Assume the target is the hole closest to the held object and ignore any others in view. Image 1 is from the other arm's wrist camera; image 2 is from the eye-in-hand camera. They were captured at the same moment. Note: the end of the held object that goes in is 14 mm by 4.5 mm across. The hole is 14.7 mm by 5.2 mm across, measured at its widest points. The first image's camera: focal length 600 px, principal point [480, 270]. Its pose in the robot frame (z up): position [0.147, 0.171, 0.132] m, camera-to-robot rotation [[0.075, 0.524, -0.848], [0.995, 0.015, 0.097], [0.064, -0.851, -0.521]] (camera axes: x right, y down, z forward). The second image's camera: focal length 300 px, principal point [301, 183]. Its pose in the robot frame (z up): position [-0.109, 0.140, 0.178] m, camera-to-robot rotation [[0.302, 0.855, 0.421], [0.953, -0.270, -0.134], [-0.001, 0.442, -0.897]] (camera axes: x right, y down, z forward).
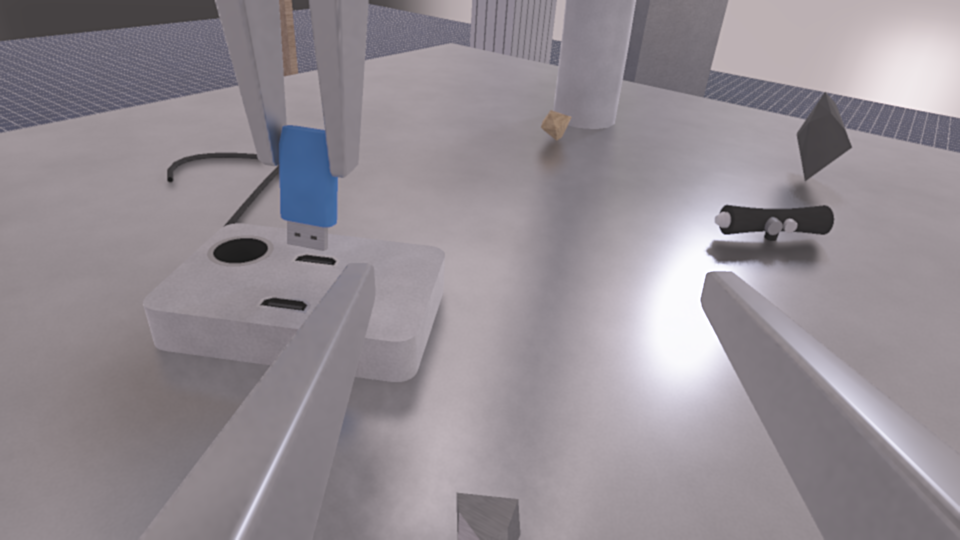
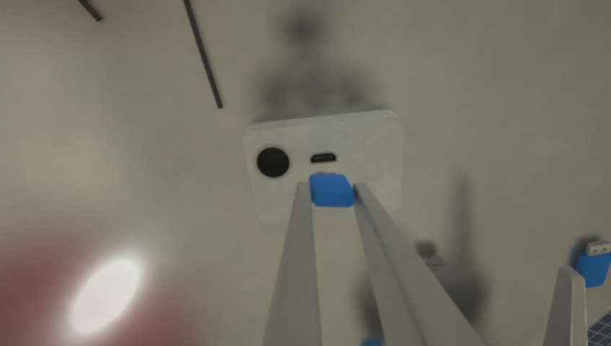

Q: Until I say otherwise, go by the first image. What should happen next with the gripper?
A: Swing the held object's tail end 5 degrees left and 9 degrees towards the camera, pivoting on its tip. Roll it 7 degrees counterclockwise, as seen from its tail end. Move the held object 2 mm right and 7 mm away from the camera. Then push it straight in.
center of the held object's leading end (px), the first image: [308, 245]
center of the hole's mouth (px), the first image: [316, 259]
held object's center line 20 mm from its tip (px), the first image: [308, 190]
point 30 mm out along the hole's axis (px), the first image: [309, 183]
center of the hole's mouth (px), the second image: [323, 157]
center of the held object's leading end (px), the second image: [326, 175]
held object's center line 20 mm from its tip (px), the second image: [329, 186]
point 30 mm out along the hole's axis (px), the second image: [327, 180]
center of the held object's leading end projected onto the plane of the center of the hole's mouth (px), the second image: [324, 169]
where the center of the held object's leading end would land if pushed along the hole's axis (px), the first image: [311, 269]
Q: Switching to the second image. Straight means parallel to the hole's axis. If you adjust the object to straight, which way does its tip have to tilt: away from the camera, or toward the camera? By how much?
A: Toward the camera, 10 degrees
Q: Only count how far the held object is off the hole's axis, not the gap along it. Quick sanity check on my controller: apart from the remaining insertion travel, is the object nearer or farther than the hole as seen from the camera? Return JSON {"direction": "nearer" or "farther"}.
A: {"direction": "farther"}
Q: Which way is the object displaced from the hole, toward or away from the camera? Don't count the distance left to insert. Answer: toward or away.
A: away
